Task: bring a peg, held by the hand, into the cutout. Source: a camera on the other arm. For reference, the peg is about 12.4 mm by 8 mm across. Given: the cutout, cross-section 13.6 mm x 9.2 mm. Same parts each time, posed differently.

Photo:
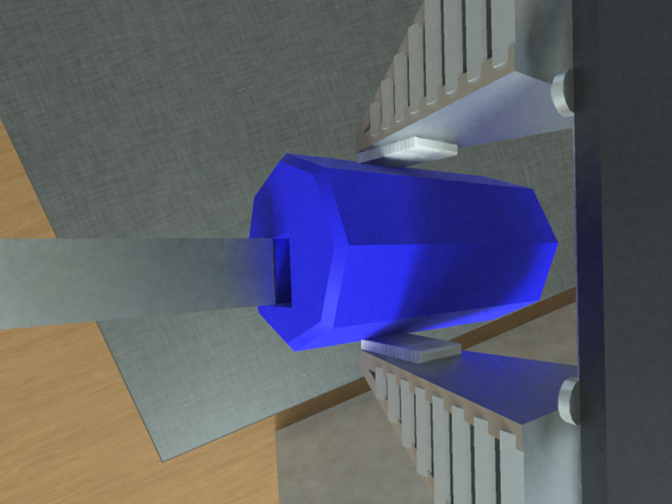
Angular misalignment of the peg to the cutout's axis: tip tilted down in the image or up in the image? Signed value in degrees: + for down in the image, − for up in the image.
0
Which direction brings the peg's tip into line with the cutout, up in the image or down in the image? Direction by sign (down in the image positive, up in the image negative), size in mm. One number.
0.0

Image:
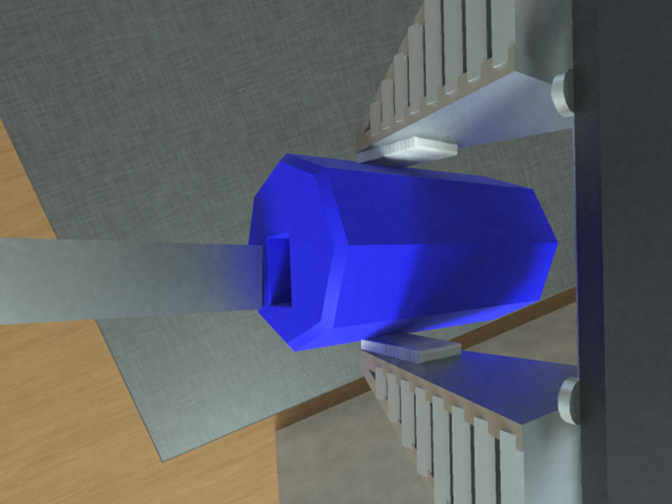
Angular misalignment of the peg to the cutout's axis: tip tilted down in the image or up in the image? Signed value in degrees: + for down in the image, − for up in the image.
2
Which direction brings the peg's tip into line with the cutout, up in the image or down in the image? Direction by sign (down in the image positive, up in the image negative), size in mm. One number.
-0.9

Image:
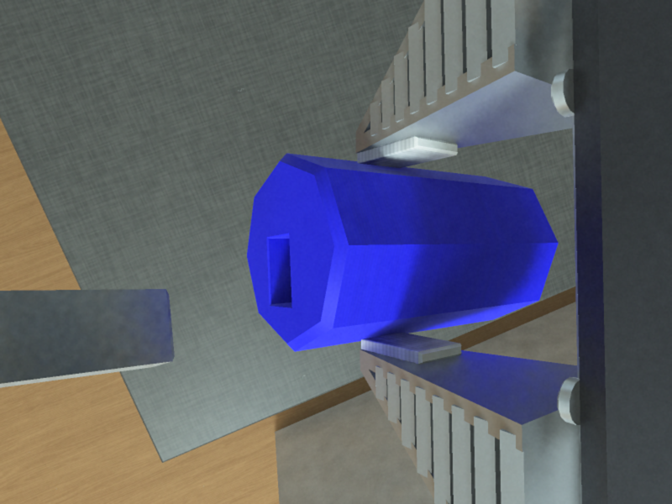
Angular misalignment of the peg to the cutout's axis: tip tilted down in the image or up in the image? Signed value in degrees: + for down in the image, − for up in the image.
3
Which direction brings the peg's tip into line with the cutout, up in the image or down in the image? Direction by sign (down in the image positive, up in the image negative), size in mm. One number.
-9.0

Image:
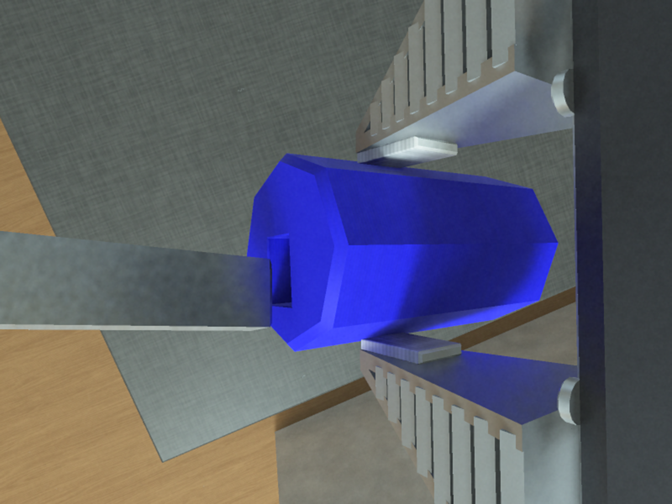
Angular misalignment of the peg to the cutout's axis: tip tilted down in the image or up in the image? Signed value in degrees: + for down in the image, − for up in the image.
7
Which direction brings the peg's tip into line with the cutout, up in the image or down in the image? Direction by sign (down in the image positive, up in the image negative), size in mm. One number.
-4.6

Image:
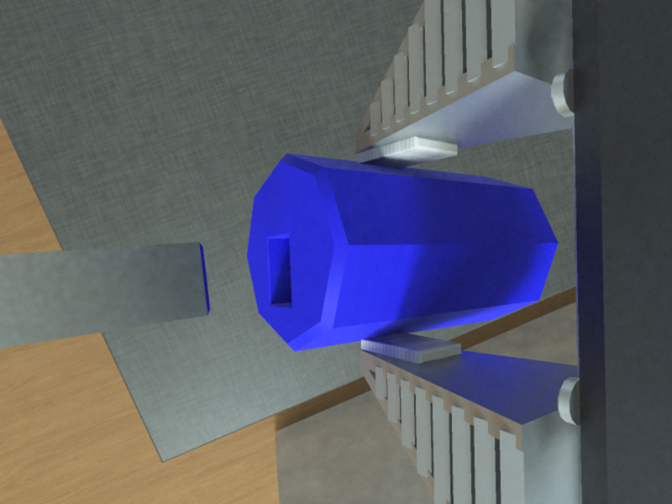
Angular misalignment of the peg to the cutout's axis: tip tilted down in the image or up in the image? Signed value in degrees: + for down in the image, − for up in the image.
-3
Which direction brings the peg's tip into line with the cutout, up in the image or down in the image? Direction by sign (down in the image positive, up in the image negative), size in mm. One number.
-0.9

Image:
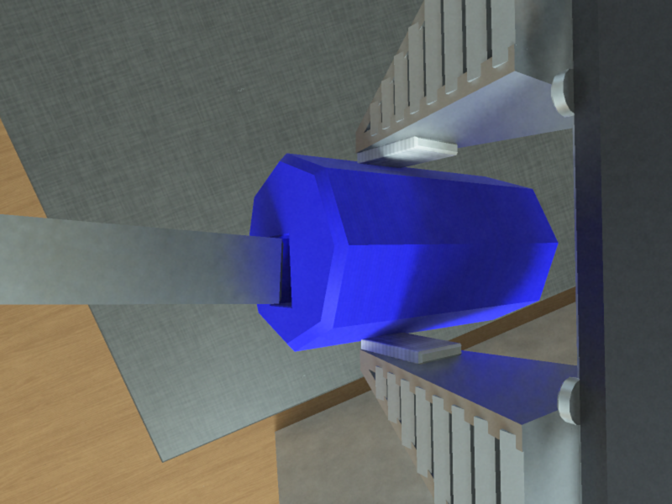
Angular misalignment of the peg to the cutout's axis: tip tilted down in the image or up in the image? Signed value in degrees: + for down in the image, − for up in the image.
5
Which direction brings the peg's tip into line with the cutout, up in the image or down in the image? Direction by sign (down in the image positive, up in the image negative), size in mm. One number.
0.0

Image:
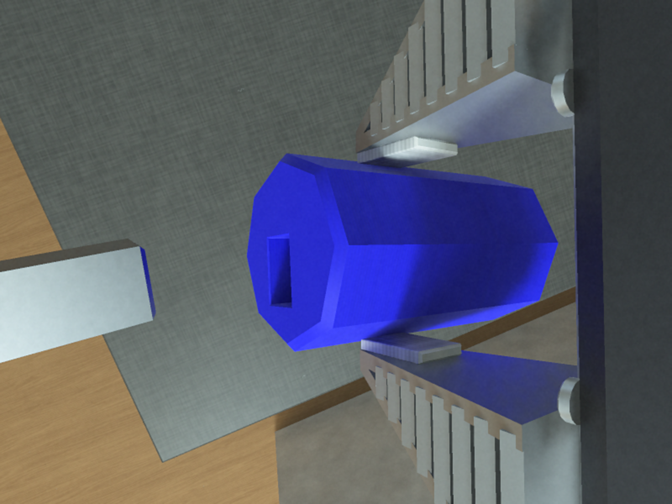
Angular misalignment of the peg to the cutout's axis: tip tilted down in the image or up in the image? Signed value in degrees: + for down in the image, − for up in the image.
-11
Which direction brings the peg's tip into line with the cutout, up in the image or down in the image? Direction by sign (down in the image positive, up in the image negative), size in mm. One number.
0.0

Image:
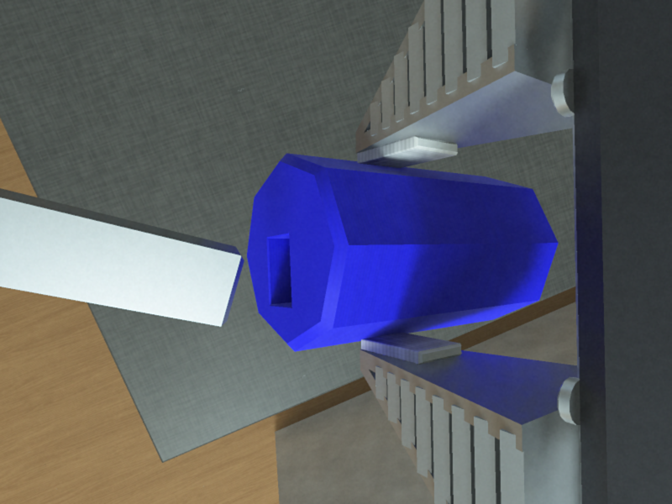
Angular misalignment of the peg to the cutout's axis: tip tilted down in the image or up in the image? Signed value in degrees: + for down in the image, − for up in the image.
16
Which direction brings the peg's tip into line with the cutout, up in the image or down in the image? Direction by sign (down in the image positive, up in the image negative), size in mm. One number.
-2.3
